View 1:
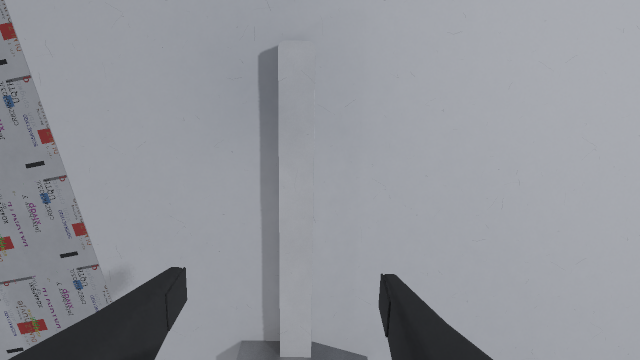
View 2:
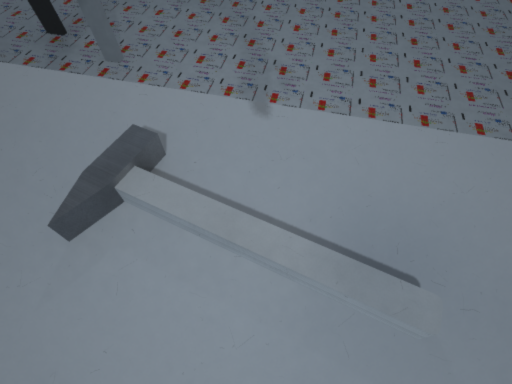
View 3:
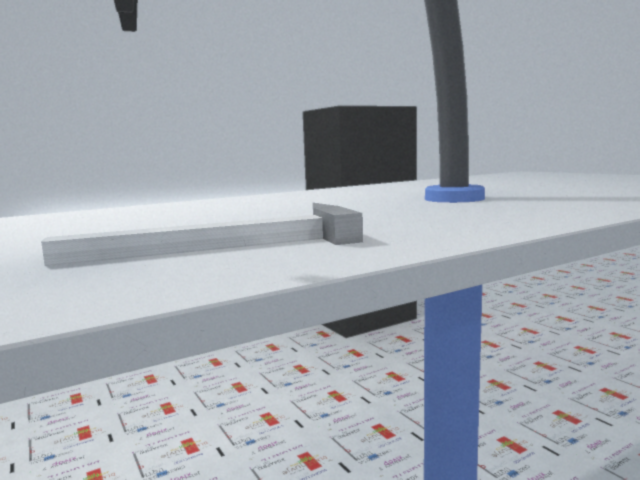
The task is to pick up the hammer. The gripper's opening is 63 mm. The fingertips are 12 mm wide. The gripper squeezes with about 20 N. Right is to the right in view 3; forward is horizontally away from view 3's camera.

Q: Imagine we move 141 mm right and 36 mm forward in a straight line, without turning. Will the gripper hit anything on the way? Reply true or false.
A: false
